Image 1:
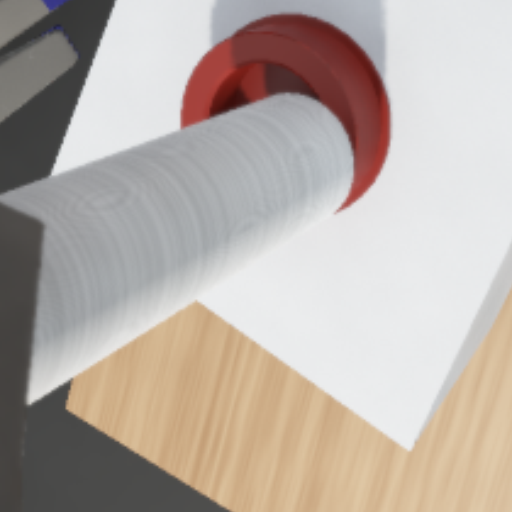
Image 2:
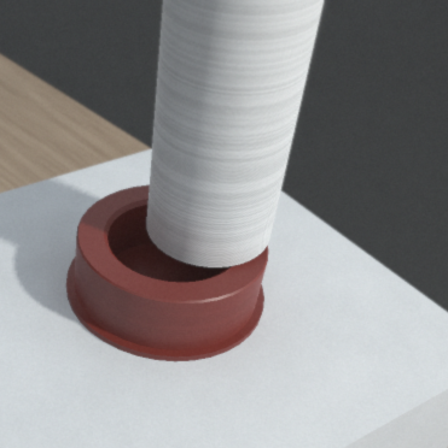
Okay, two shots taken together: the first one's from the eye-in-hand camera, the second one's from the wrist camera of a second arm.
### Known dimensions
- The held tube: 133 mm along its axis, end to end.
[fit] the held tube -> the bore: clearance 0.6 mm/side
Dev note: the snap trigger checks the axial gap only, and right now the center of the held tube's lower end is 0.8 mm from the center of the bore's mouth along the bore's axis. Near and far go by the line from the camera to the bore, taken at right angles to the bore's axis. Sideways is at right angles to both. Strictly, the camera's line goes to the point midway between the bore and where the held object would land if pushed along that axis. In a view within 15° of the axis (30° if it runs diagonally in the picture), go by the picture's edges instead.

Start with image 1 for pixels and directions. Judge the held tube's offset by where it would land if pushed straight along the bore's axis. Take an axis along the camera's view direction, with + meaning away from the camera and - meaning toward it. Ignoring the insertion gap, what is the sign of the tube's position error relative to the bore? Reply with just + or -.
-
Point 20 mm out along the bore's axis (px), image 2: [183, 163]
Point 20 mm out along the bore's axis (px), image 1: [222, 152]
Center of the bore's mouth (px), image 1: [264, 130]
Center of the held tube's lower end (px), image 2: [207, 226]
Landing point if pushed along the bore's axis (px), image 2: [207, 229]
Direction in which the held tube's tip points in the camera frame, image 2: [0.01, 0.73, 0.69]
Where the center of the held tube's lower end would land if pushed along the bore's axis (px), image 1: [295, 157]
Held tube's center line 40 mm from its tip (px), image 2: [231, 67]
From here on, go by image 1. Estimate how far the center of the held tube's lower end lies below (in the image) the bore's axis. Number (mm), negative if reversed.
+8.4
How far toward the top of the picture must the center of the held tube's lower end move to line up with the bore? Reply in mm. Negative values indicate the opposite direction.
+8.4
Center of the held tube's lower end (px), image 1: [294, 158]
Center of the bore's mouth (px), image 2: [172, 237]
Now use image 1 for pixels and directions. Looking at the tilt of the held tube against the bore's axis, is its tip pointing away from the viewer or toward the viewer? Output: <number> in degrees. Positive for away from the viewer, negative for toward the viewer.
-1
